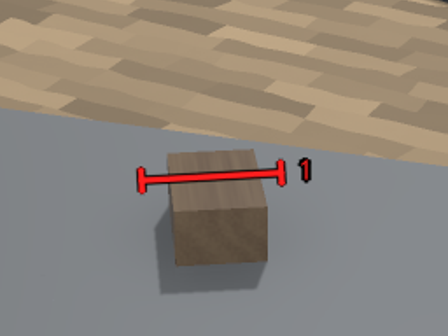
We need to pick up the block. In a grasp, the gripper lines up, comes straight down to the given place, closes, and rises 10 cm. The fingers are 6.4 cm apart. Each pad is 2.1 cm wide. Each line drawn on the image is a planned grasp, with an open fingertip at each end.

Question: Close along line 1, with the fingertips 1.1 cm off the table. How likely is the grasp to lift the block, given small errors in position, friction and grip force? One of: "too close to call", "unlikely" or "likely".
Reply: likely
